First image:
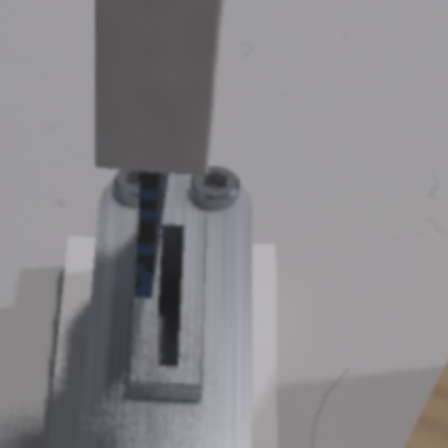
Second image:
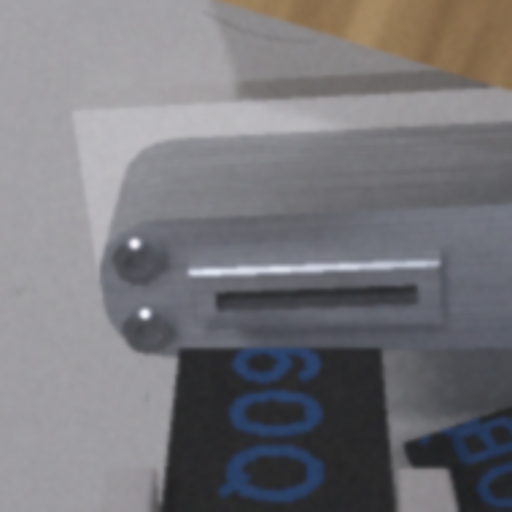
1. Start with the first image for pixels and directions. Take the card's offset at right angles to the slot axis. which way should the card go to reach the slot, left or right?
right
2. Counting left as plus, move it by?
-2.6 mm
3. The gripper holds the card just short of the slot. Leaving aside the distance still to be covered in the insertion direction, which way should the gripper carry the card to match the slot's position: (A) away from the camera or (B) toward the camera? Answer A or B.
B
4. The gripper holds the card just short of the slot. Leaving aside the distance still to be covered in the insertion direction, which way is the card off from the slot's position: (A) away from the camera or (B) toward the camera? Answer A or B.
A
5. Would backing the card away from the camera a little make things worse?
Yes
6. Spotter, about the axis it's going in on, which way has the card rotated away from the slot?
Clockwise
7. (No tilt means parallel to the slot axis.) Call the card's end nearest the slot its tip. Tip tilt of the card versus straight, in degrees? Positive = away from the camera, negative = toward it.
+1.6°
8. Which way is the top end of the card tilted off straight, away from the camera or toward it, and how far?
Toward the camera, 1.6 degrees
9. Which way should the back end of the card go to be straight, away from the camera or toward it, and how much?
Away from the camera, 1.6 degrees.
